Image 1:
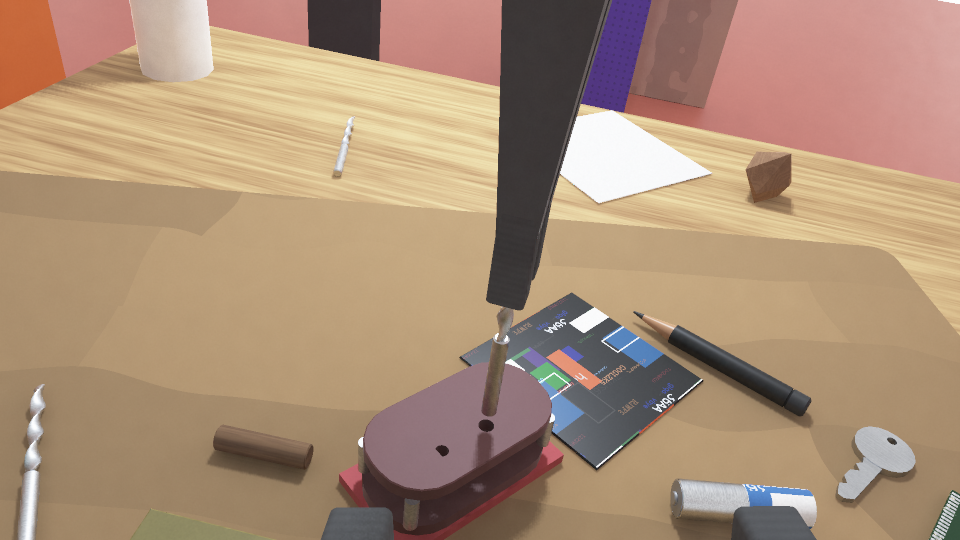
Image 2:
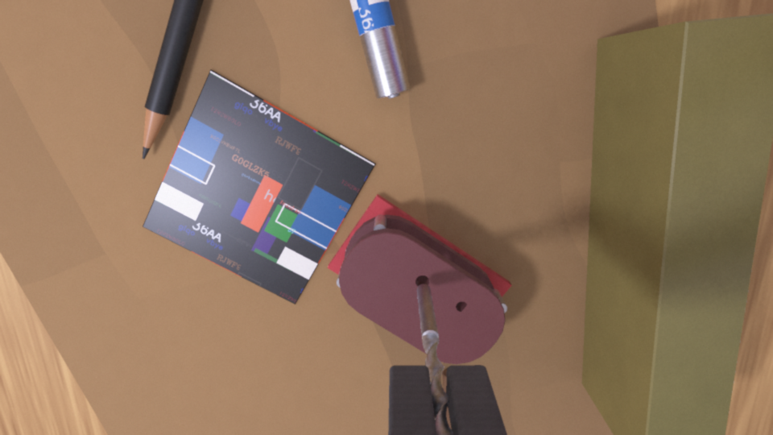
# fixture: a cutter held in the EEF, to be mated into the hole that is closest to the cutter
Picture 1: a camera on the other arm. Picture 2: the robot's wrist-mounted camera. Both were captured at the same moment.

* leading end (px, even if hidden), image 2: [423, 289]
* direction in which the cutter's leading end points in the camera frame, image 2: [0.02, -0.29, 0.96]
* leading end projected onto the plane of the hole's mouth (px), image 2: [422, 281]
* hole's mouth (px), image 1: [486, 425]
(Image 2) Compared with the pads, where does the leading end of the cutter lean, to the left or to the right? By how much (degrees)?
0°
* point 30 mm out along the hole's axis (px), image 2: [427, 319]
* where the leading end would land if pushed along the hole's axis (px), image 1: [486, 425]
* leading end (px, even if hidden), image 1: [488, 411]
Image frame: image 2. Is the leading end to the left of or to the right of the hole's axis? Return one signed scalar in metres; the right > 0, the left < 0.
0.0000
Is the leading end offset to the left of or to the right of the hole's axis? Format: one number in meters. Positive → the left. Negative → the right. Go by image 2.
0.0000
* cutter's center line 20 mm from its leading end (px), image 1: [495, 370]
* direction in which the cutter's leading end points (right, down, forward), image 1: [-0.11, 0.80, 0.59]
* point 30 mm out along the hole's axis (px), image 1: [496, 364]
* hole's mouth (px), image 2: [422, 281]
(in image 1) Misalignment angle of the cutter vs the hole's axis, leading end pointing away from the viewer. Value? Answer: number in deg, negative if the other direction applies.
0
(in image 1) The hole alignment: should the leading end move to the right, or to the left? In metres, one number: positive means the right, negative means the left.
0.0000
